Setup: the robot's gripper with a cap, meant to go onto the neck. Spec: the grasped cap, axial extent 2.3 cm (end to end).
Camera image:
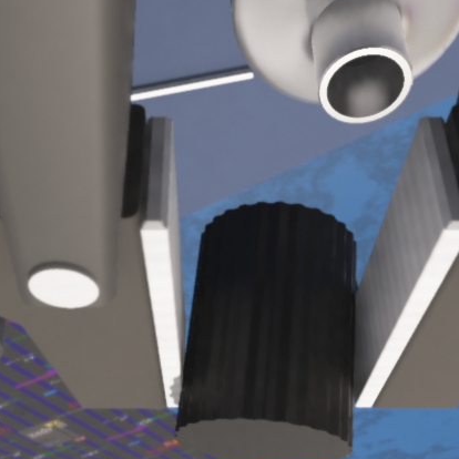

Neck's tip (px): [365, 87]
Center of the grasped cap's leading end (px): [277, 248]
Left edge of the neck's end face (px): [318, 96]
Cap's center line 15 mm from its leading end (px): [268, 368]
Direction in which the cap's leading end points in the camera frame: [0.11, -0.91, 0.39]
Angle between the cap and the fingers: 95.5 deg
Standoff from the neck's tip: 29.0 mm
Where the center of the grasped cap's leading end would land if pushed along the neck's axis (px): [266, 78]

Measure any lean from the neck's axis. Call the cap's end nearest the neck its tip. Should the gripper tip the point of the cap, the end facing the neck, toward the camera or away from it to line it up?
Away from it

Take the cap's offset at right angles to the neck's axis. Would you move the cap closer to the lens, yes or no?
No

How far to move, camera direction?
4.8 mm away from the camera.

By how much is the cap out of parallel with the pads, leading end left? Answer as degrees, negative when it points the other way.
-6.1

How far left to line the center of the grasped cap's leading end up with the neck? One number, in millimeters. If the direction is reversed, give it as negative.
-13.1

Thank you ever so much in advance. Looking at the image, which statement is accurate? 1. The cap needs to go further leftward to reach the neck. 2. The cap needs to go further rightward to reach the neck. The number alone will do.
2

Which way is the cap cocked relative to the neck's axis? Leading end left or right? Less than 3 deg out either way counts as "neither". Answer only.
Right

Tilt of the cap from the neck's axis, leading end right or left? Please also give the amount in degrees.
7.3 deg right
